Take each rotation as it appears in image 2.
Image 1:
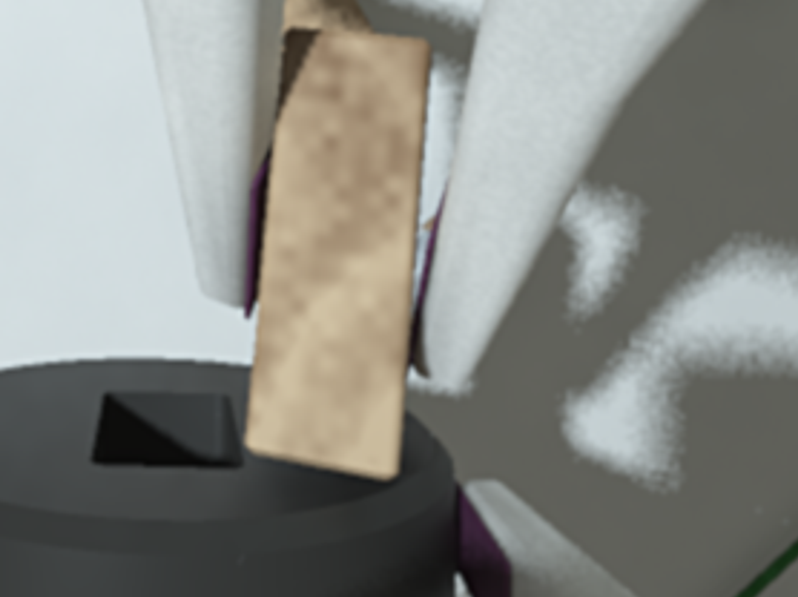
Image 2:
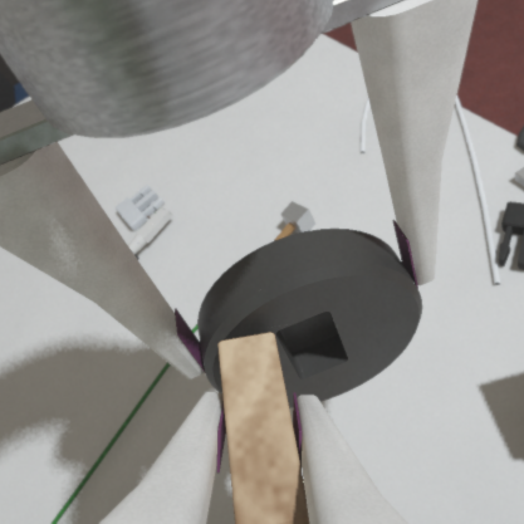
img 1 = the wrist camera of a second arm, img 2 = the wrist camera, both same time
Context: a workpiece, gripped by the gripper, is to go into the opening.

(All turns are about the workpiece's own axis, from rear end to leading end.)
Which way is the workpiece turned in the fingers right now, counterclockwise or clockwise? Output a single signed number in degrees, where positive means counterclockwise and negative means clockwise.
4.8
